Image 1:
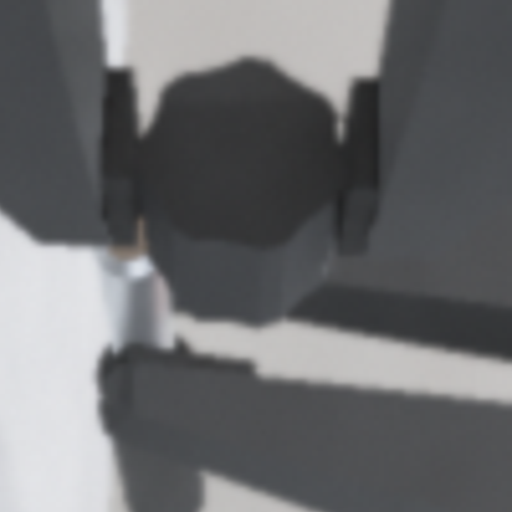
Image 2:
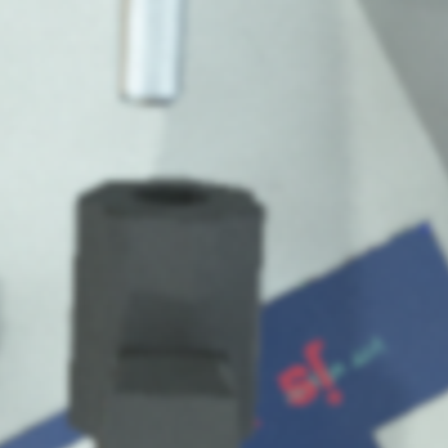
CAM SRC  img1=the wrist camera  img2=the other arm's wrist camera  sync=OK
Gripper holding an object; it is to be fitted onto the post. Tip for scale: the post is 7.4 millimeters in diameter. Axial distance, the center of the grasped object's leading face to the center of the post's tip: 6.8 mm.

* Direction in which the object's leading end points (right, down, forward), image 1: [-0.08, 0.32, 0.94]
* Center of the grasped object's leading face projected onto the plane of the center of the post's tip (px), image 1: (238, 268)
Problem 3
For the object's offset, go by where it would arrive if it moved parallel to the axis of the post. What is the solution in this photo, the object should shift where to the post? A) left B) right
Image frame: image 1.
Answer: A
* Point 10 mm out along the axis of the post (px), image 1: (123, 200)
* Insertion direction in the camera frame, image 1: [-0.08, 0.32, 0.94]
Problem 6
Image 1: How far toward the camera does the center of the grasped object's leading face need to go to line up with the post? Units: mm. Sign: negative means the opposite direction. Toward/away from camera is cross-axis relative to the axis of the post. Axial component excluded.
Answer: -3.7
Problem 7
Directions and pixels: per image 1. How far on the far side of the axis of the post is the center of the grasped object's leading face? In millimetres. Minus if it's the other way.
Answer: -3.7
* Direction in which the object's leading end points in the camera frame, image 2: [0.05, -1.00, -0.05]
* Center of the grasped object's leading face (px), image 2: (171, 195)
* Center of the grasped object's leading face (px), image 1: (239, 243)
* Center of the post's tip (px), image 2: (146, 103)
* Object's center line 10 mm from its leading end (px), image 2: (166, 301)
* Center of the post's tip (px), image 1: (128, 238)
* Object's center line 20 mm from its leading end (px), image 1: (242, 158)
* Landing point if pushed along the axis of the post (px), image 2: (174, 123)
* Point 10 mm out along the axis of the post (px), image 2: (142, 201)
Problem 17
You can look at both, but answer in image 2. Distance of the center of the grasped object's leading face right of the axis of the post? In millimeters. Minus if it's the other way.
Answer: +2.8
